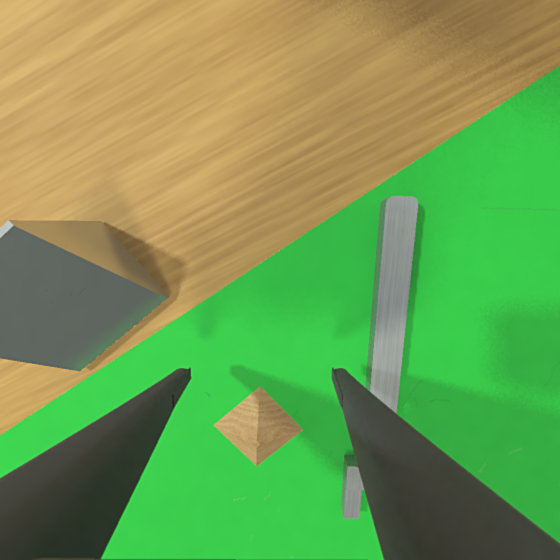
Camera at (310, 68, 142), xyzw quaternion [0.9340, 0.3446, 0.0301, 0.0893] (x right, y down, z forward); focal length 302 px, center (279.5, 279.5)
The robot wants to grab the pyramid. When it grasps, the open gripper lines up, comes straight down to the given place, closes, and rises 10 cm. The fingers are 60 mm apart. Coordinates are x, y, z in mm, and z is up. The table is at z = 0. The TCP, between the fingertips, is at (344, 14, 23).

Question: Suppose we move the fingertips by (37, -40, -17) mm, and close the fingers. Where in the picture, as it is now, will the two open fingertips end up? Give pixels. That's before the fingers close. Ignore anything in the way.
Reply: (210, 453) and (326, 454)

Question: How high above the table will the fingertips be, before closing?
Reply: 6 mm

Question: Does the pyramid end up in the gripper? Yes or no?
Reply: No
